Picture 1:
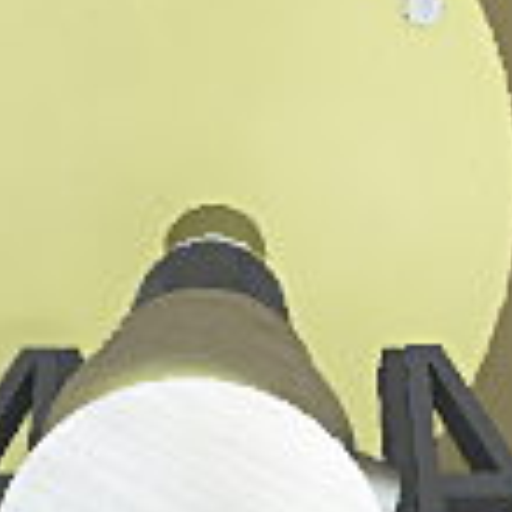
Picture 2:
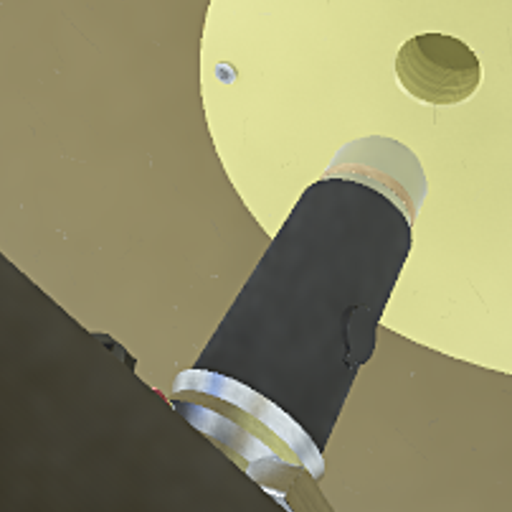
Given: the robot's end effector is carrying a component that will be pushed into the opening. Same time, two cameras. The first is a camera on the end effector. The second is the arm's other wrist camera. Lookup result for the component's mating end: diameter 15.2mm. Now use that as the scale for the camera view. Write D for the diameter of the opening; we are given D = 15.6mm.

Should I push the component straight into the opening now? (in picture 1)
Yes. It's lined up and straight, so slide it straight in.
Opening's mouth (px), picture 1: (214, 256)
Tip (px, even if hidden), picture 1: (212, 293)
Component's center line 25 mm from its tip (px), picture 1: (208, 338)
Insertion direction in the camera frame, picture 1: [0.01, -0.11, 0.99]
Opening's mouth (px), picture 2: (435, 71)
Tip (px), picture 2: (383, 166)
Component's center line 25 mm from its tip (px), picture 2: (324, 278)
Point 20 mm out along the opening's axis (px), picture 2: (403, 131)
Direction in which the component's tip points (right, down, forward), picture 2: [0.52, -0.57, 0.63]
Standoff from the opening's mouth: 29.6 mm
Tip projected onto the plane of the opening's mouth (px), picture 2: (434, 72)
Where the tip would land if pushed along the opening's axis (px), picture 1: (214, 255)
